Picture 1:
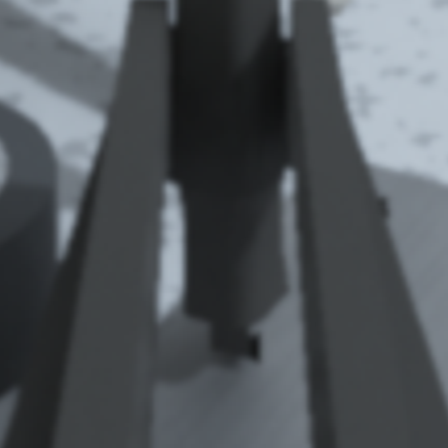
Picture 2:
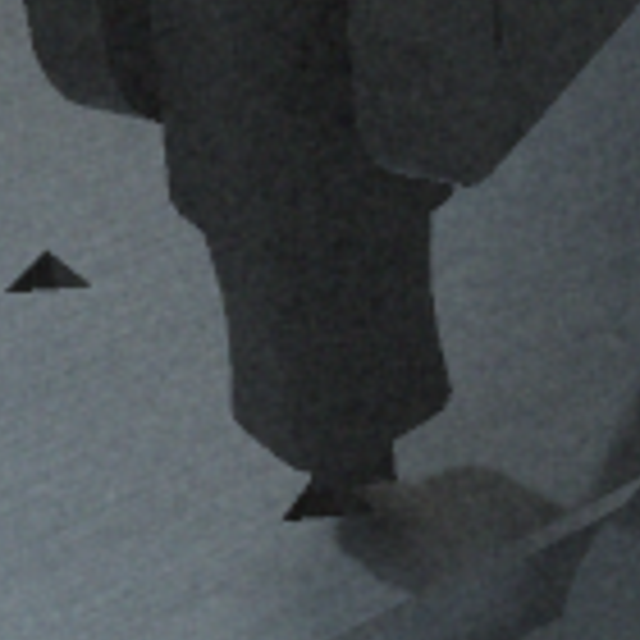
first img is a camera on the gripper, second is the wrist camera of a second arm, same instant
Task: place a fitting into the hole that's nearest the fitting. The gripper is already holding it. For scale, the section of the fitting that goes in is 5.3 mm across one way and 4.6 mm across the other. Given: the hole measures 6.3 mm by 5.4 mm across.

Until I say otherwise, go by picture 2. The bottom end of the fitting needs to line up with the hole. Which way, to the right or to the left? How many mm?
left, 2 mm
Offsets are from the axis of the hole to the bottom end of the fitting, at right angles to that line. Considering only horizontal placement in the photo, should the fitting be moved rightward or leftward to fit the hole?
It should be moved leftward.
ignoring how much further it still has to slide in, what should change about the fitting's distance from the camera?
make it closer
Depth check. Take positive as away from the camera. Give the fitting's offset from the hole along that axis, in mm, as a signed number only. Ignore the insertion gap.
+1
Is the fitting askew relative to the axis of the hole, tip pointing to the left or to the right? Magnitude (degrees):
right, 1.4°
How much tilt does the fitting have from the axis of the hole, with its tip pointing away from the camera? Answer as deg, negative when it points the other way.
6.4
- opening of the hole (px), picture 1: x=245, y=347
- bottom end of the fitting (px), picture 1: x=236, y=349
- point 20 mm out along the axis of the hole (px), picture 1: x=246, y=192
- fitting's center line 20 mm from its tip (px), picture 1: x=232, y=183
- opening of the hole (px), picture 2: x=326, y=499
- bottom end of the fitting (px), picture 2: x=351, y=471
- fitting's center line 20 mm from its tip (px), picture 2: x=317, y=212
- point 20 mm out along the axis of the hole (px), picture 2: x=294, y=220
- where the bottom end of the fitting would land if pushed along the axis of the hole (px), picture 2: x=353, y=485
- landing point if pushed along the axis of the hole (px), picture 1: x=236, y=357
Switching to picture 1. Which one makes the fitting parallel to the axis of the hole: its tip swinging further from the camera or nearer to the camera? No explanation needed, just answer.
further
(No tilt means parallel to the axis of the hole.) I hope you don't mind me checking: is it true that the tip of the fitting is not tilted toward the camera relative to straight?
No
